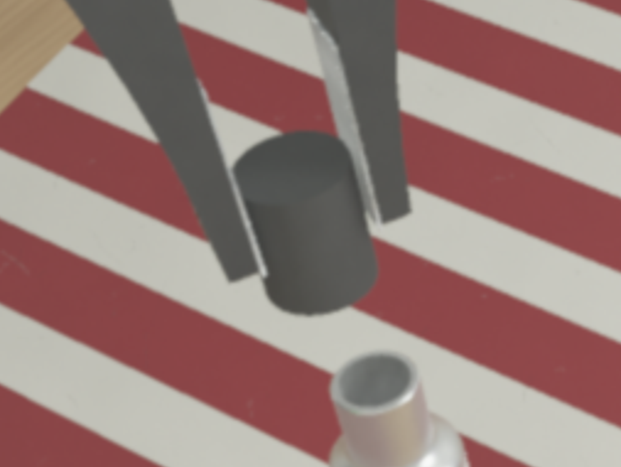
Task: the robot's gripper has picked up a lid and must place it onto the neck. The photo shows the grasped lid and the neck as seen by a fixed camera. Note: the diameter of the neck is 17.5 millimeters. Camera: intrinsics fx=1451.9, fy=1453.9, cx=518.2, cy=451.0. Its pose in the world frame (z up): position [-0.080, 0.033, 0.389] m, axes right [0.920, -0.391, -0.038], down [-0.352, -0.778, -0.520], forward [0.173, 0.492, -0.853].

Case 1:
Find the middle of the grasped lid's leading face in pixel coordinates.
(321, 278)

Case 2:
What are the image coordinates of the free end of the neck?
(374, 380)

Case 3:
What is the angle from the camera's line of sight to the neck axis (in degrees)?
47.0 deg

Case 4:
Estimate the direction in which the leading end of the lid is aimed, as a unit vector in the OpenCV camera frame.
[0.12, 0.68, 0.72]

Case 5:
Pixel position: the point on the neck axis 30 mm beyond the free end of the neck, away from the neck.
(342, 261)

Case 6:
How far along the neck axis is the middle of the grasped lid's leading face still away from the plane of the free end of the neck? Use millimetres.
25 mm

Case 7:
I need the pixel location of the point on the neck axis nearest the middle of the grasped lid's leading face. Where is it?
(347, 282)

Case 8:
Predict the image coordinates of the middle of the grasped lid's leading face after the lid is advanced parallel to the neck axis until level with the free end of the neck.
(350, 376)

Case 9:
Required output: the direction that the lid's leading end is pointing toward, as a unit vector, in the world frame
[-0.01, -0.22, -0.98]

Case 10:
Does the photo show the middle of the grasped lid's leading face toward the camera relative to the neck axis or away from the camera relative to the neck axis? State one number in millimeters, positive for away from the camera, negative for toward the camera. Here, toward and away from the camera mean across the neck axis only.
3

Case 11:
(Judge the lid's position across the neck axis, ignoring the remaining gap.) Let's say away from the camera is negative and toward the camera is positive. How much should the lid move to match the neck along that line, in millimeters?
+3 mm

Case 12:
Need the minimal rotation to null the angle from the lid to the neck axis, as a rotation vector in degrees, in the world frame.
[1, 0, 0]
